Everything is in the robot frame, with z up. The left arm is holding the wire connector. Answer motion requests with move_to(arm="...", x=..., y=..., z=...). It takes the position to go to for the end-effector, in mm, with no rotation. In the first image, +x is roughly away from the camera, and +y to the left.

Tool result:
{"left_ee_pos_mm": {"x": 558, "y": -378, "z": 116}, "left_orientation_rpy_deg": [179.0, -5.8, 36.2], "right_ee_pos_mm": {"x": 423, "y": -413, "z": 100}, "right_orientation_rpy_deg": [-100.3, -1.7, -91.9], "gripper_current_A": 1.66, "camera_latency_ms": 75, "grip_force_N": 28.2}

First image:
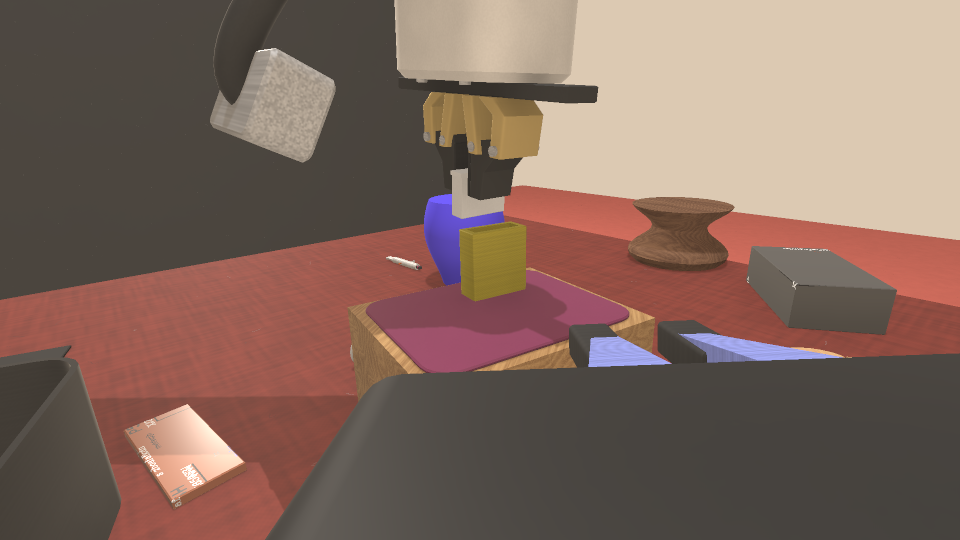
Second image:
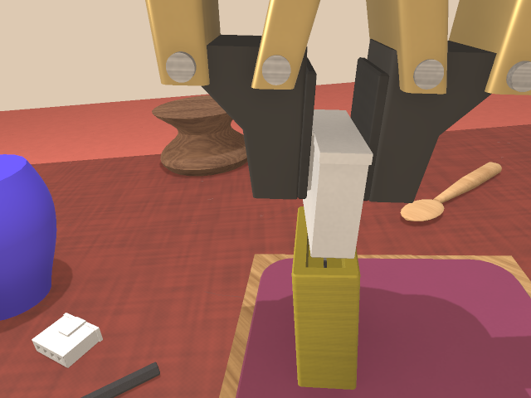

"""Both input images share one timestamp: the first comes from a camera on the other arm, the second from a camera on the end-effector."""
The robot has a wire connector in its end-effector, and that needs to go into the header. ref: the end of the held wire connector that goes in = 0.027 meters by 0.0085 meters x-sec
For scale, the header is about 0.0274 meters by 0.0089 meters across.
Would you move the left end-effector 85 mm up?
move_to(arm="left", x=558, y=-378, z=201)
